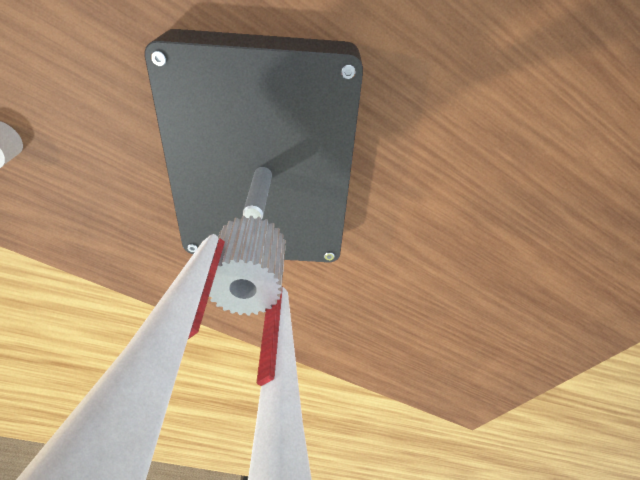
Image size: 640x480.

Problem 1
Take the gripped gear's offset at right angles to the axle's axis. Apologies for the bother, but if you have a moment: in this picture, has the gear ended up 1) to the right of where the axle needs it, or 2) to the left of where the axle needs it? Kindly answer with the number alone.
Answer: 1

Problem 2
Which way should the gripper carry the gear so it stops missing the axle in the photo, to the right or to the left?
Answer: It should carry it to the left.

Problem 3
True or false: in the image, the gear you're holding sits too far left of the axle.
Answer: False

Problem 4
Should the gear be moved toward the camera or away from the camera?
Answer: away from the camera

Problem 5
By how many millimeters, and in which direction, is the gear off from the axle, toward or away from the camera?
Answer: 3.1 mm toward the camera

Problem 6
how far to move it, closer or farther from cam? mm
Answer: farther, 3.1 mm

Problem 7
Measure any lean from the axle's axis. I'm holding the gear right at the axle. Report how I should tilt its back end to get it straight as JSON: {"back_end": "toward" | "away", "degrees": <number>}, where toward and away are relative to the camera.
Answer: {"back_end": "away", "degrees": 2}

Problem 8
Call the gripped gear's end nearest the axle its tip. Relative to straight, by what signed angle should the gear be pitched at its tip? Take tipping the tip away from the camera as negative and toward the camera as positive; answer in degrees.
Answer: +2°
